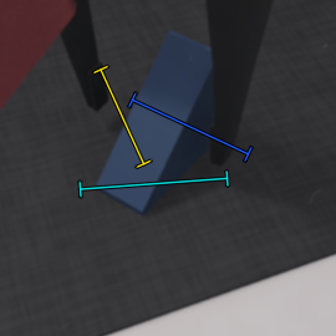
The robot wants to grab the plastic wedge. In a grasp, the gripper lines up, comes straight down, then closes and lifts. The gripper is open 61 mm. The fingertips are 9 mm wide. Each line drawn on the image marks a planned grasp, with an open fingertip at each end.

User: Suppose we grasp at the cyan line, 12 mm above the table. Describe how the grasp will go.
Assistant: It slips out of the fingers as they lift.
